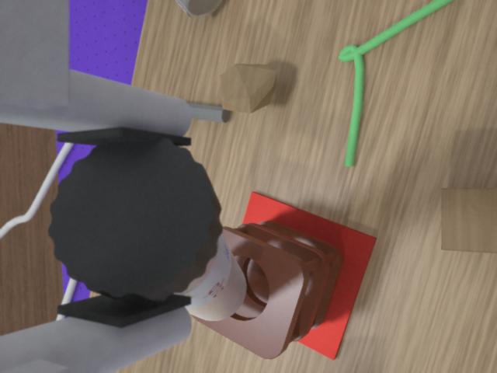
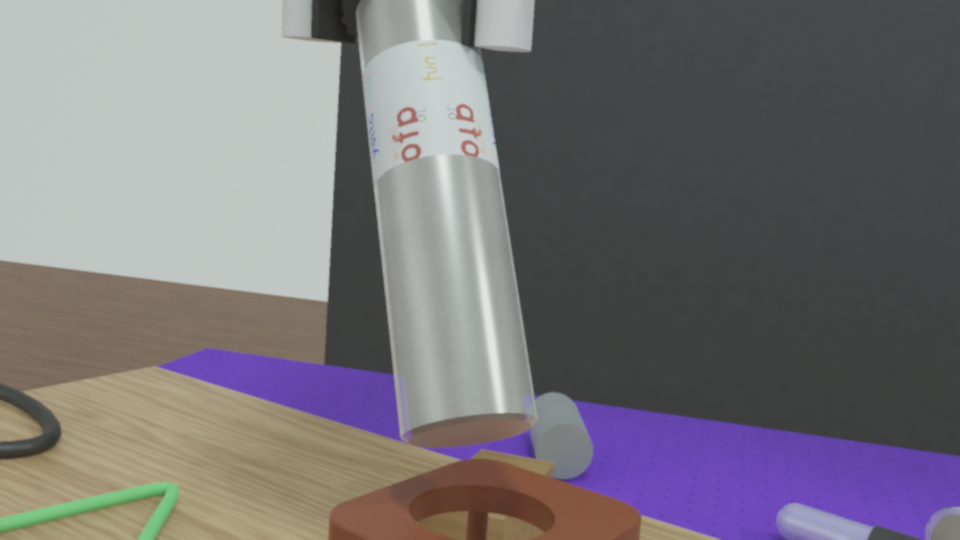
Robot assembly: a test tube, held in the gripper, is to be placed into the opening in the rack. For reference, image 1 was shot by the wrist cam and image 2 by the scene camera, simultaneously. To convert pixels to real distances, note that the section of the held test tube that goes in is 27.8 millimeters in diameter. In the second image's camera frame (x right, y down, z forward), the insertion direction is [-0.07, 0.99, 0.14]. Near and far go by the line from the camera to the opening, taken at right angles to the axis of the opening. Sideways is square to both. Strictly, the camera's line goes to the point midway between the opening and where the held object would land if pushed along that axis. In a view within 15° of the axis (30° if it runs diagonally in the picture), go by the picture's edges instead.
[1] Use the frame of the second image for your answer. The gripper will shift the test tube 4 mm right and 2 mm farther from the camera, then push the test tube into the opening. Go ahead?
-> Not yet. Tilt the test tube's back end 12 deg right and 28 deg closer to the camera, pivoting on its tip. Then make that move, and guide it straight in.
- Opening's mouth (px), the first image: [240, 288]
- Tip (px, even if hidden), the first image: [214, 288]
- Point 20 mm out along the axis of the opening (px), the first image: [216, 296]
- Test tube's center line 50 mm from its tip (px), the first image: [191, 267]
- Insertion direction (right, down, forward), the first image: [0.49, 0.00, 0.87]
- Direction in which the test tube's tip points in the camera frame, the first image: [0.09, 0.34, 0.94]
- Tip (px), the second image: [470, 434]
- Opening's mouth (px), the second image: [482, 511]
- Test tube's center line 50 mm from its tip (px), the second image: [440, 208]
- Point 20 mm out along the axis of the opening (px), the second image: [489, 417]
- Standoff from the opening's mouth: 17 mm
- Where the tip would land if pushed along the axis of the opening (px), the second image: [464, 514]
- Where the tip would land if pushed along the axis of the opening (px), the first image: [234, 281]

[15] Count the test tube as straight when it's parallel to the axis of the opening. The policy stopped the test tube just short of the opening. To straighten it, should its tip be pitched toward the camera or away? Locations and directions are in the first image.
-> Its tip should be pitched toward the camera.

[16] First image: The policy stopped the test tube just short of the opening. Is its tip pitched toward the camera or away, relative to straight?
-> Its tip is pitched away from the camera.
